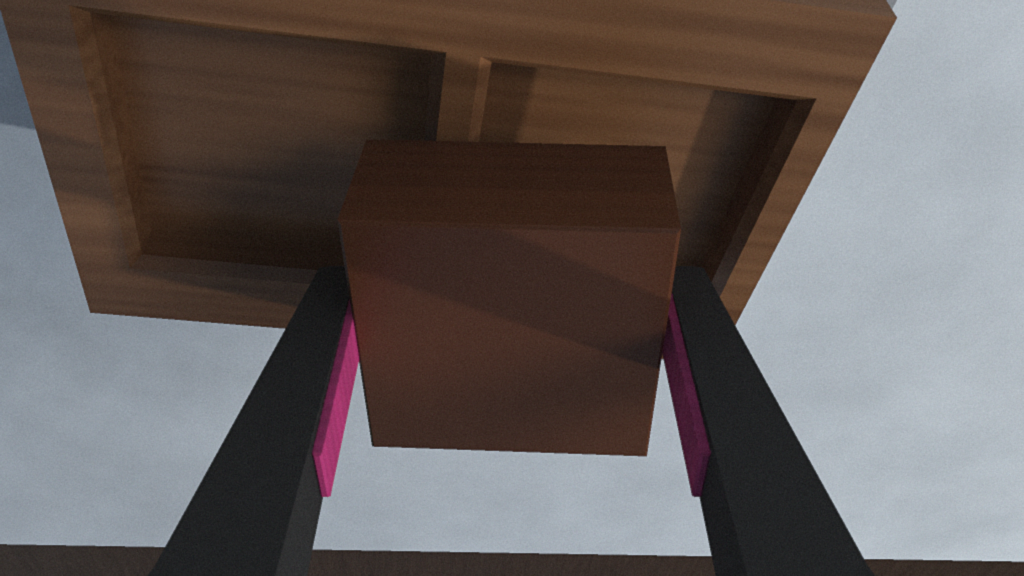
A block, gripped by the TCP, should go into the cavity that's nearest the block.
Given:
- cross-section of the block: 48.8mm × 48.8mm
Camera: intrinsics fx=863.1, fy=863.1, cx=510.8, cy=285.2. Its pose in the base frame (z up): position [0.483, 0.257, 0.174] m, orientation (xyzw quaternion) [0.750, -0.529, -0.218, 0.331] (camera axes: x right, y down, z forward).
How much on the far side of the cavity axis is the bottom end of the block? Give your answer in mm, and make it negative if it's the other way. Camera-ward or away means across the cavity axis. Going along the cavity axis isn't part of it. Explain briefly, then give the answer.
Leading end at (514, 260), cavity at (611, 207)
Gap along the axis ≈ 6.1 mm
Pushed straight in, it lands at (514, 237)
Its miss has a component of 19.9 px further from the camera
Scale that way ≈ 4.02 px/mm
Offset = 19.9 / 4.02 = 5.0 mm
=> 5.0

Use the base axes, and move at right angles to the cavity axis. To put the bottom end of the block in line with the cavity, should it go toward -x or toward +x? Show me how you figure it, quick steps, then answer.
Move to the right ≈ 18.3 mm, along [0.45, -0.89, 0.00]
Move further from the camera ≈ -5.0 mm, along [-0.89, -0.45, 0.00]
x: 18.3 × 0.45 + -5.0 × -0.89 = 12.7 mm
=> +x

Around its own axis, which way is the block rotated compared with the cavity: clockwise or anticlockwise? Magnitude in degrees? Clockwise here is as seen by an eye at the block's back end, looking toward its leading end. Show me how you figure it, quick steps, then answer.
Across its leading end, its midline runs from (383, 256) to (647, 263)
Matched to the cavity, that would run from (383, 239) to (643, 280)
So it's rolled about 9° anticlockwise
=> 9 deg anticlockwise

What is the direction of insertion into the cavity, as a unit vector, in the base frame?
[0.00, 0.00, -1.00]

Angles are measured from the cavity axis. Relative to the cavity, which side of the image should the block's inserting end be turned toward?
Left

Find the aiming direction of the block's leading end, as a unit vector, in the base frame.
[-0.11, -0.11, -0.99]

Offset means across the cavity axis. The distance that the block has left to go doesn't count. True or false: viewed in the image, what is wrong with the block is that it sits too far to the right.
False

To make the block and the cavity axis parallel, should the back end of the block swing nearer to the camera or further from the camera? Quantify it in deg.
8 deg further

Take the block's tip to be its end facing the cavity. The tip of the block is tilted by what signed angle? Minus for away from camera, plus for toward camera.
-8°

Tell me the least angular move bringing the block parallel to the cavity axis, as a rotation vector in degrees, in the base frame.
[6, -6, 0]
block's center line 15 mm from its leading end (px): (510, 314)
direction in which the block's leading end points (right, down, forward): [0.05, -0.62, 0.78]
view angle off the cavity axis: 42 deg
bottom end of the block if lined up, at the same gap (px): (615, 230)
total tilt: 9 deg
